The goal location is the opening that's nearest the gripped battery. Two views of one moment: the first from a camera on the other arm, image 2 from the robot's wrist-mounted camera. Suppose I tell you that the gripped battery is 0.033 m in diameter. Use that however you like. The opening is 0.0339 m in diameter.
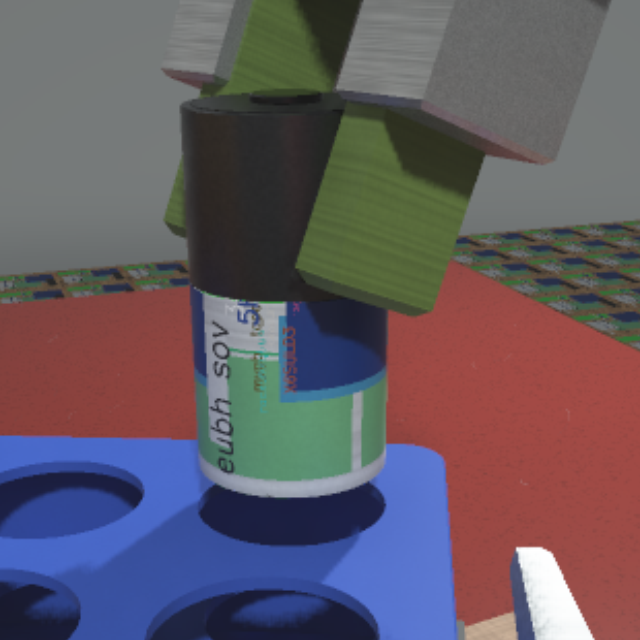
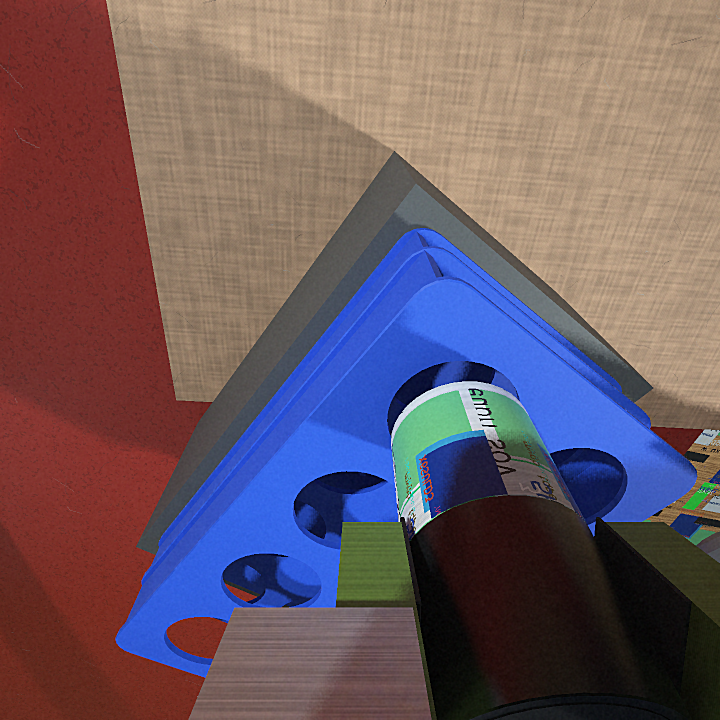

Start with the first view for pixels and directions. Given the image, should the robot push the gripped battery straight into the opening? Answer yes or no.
Yes. It's lined up and straight, so push it straight in.
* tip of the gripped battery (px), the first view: (292,460)
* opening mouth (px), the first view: (291,503)
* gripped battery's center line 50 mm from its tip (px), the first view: (287,173)
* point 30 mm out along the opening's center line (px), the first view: (288,343)
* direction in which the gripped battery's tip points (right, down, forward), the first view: [0.01, 0.92, 0.40]
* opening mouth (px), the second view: (453,418)
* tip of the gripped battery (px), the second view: (459,438)
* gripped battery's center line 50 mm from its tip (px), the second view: (527,663)
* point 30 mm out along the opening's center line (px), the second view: (480,510)
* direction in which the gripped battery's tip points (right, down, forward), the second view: [-0.01, -0.52, 0.85]
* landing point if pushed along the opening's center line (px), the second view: (453,417)
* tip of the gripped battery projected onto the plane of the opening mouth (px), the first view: (293,502)
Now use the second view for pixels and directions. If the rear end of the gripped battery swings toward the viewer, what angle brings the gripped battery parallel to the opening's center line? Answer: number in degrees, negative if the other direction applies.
0
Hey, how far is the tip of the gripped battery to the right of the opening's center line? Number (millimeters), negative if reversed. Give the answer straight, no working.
0
